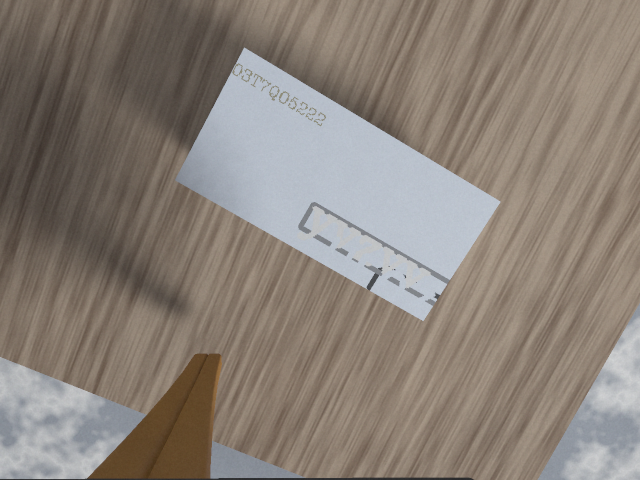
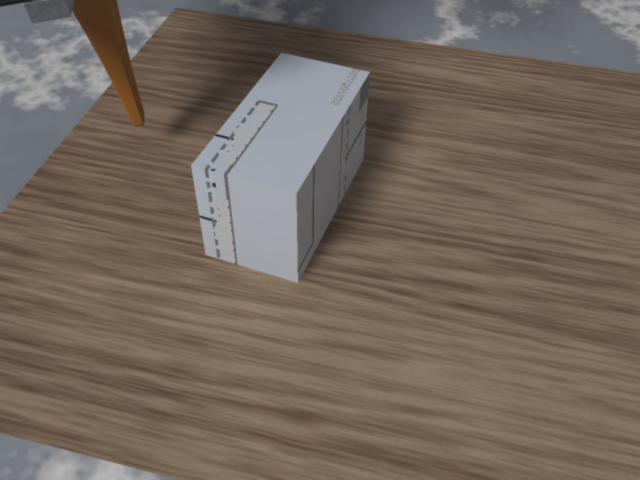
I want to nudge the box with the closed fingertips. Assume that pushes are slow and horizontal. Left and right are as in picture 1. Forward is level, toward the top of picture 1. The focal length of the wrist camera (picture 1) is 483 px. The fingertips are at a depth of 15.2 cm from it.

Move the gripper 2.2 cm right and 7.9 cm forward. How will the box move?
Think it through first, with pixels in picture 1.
The push goes from [208, 358] to [274, 100].
In picture 1, it goes mostly up.
The center of mass is at [335, 185].
The push's line passes left of the center of mass.
Pushing up, left of the center of mass, turns it clockwise.
Answer: It slides, and turns clockwise by about 40° (seen from above).

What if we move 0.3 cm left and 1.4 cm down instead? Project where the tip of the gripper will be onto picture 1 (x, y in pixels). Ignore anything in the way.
[210, 341]
